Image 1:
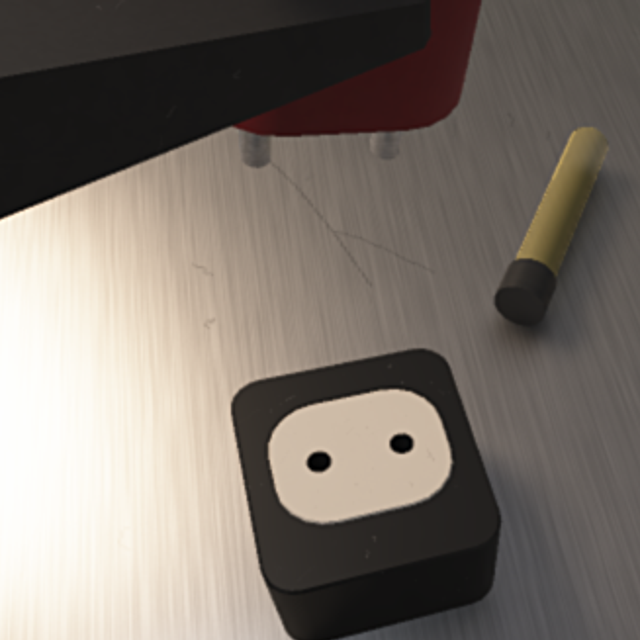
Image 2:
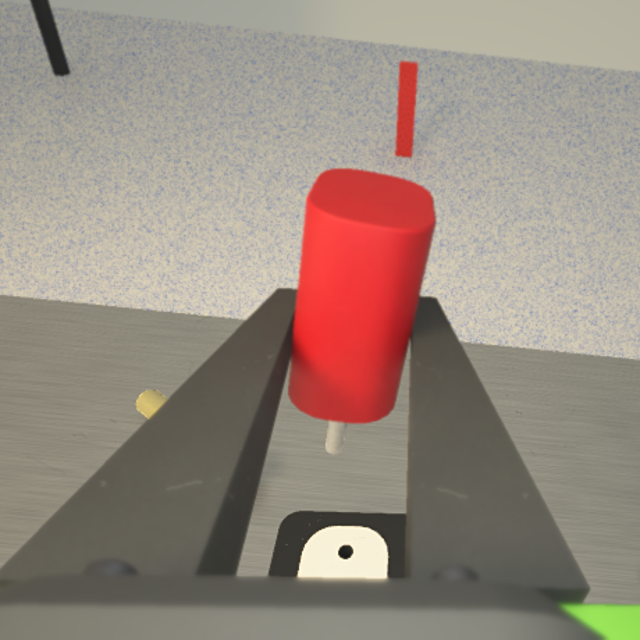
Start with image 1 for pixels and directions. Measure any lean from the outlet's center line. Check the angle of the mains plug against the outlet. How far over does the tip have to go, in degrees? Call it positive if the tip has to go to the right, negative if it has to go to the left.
+8°
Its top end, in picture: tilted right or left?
right
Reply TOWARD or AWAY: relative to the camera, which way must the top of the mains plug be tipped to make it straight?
AWAY
